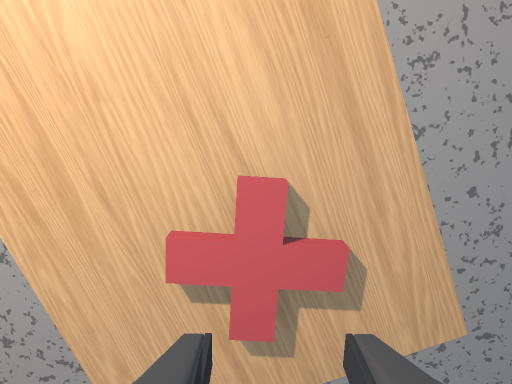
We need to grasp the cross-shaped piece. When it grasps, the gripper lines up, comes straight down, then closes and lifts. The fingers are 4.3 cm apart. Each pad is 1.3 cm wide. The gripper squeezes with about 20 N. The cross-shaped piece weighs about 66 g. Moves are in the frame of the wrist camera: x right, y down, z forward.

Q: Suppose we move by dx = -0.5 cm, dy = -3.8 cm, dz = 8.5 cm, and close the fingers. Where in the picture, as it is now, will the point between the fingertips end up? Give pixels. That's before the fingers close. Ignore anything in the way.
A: (259, 213)

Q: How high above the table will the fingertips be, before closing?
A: 0.8 cm

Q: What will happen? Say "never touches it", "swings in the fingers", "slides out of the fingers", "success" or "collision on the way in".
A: success
